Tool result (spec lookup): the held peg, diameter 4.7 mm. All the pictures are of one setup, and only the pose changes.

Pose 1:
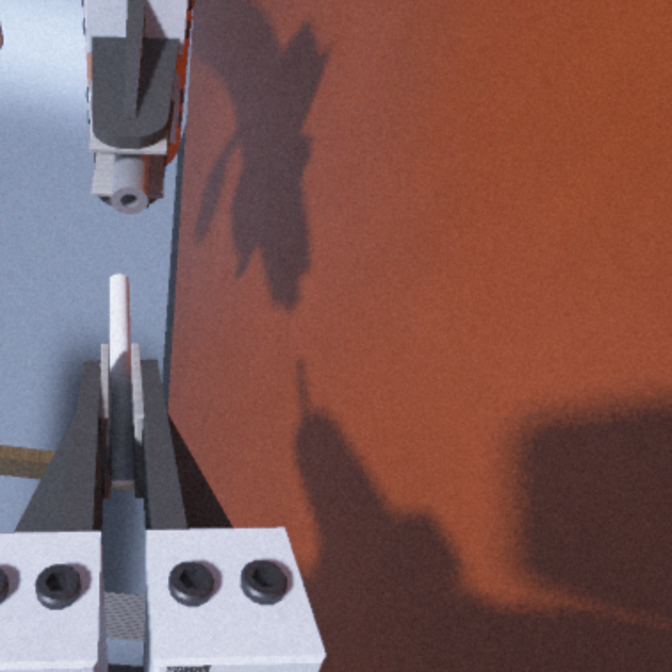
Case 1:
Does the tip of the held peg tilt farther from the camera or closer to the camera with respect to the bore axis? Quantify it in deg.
Closer, 1 degree
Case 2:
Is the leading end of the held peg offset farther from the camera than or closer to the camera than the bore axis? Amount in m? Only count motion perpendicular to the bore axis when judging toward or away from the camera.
Closer, 0.0029 m
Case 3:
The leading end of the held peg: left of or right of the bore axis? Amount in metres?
Left, 0.0014 m

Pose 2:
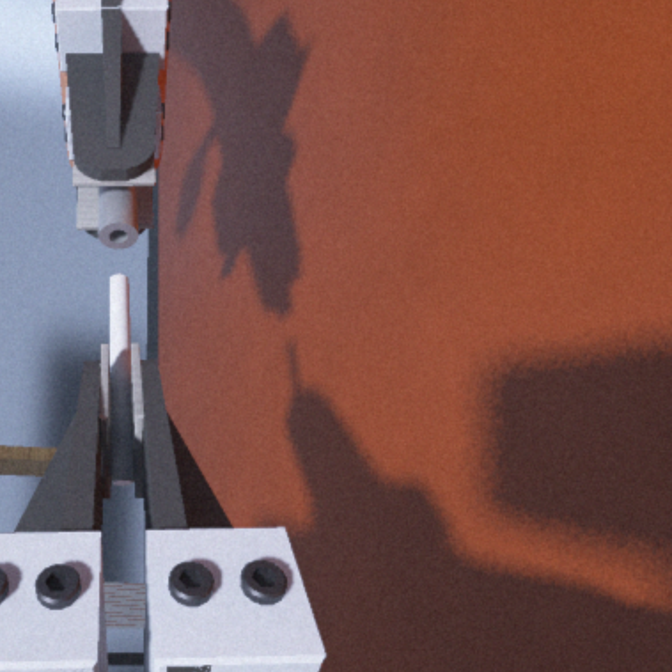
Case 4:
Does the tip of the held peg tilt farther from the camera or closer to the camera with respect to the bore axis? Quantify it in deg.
0 degrees
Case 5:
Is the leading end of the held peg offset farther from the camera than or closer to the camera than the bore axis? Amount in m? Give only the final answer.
0.0000 m
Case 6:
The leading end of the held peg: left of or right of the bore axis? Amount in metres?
0.0000 m

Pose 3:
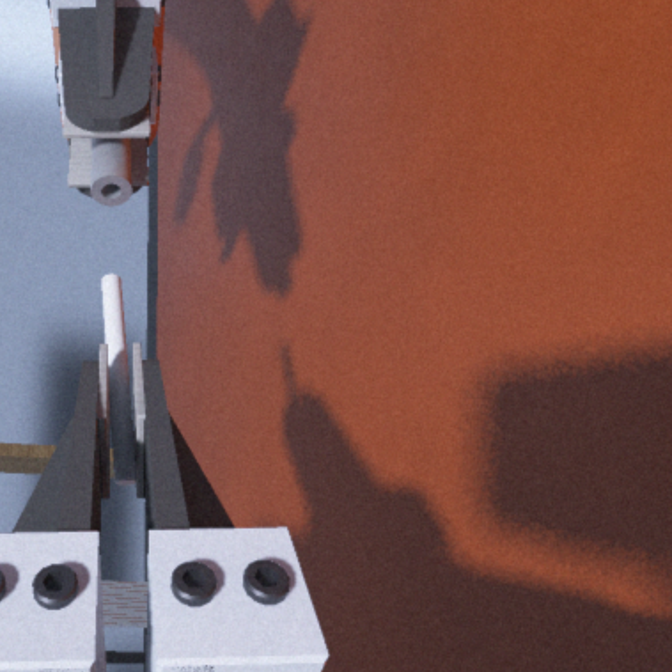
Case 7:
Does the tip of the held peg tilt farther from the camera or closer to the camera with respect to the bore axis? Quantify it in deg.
0 degrees
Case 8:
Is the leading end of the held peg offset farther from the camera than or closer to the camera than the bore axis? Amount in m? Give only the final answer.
Farther, 0.0092 m
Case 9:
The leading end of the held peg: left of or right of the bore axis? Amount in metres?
Left, 0.0002 m

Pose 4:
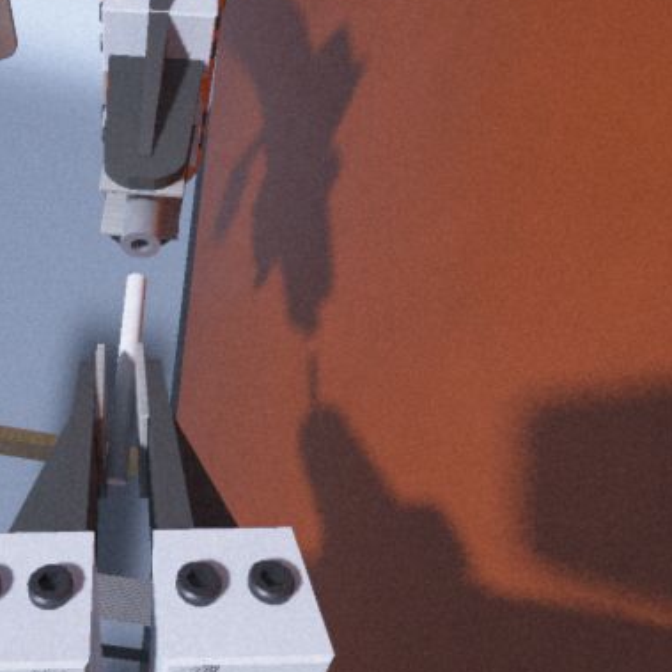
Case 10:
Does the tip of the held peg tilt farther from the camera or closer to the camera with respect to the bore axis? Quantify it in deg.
0 degrees
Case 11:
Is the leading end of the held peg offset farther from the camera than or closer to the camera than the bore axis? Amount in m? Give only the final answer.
0.0000 m
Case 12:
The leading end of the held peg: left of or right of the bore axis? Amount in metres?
0.0000 m

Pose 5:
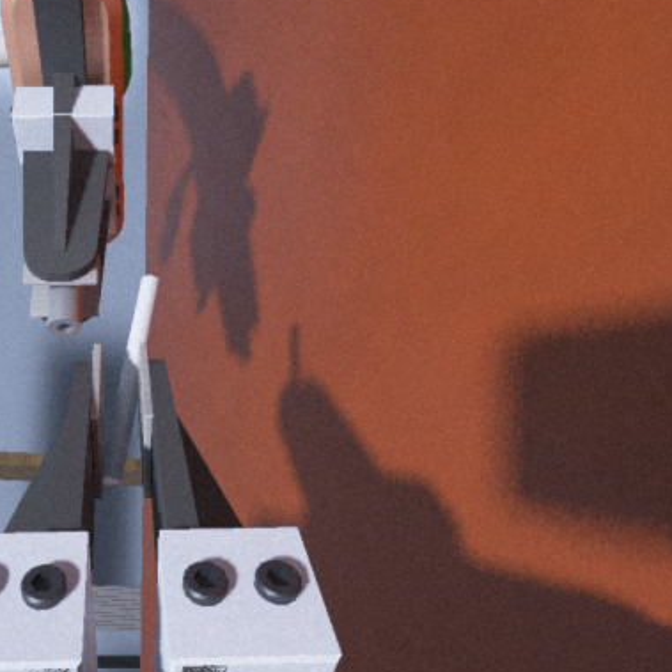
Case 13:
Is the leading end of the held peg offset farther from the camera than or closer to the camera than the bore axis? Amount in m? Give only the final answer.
Closer, 0.0245 m
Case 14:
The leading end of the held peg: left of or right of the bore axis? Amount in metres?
Right, 0.0225 m

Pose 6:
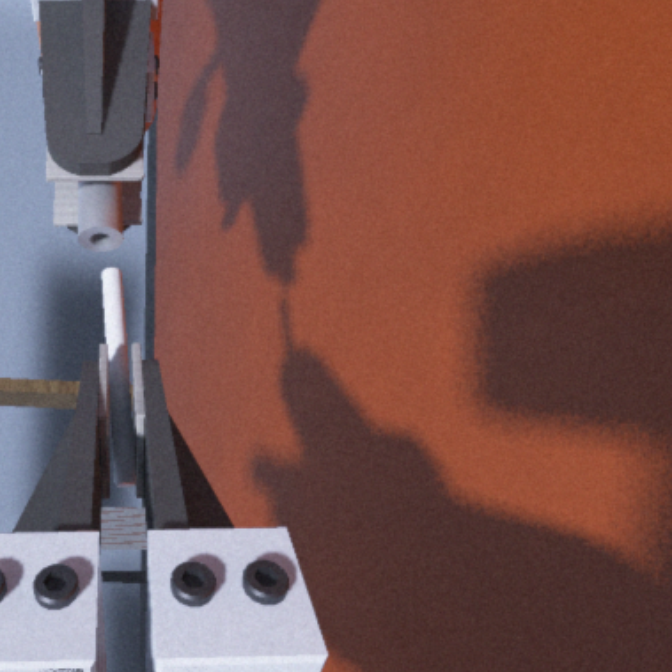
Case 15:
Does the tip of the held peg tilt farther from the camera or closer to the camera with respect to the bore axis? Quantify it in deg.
Farther, 1 degree
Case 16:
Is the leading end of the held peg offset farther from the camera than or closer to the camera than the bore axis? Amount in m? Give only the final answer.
Farther, 0.0107 m
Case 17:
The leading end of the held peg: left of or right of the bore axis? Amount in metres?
Right, 0.0024 m

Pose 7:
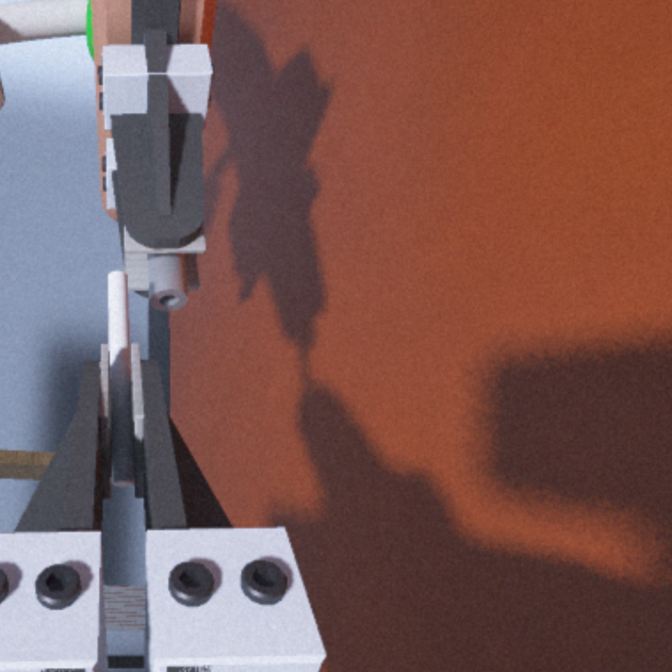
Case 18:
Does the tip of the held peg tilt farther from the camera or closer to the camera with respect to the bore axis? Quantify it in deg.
Closer, 3 degrees
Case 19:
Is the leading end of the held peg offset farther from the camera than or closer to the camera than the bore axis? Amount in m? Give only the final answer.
Closer, 0.0130 m
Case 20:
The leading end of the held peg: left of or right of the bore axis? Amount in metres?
Left, 0.0124 m

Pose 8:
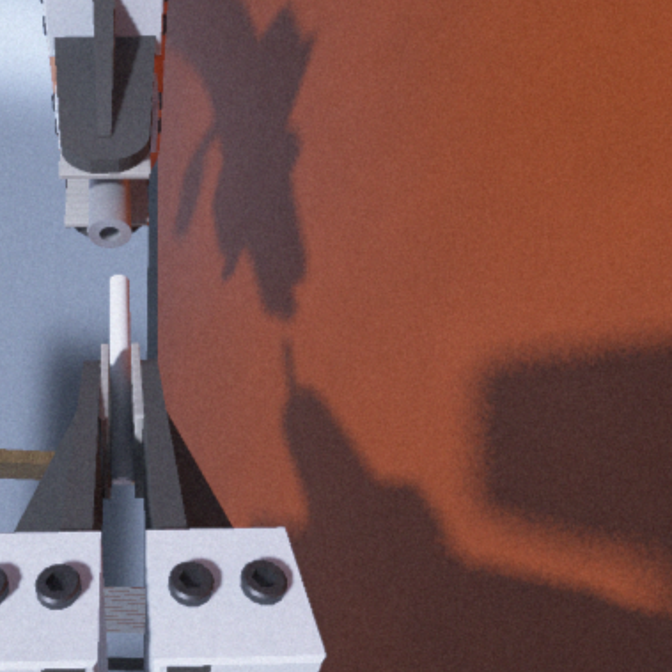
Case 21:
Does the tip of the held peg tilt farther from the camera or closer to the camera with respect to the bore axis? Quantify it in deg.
0 degrees
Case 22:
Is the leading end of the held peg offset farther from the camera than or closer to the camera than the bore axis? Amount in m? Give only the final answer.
Farther, 0.0103 m
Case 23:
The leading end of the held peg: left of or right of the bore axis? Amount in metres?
Right, 0.0021 m
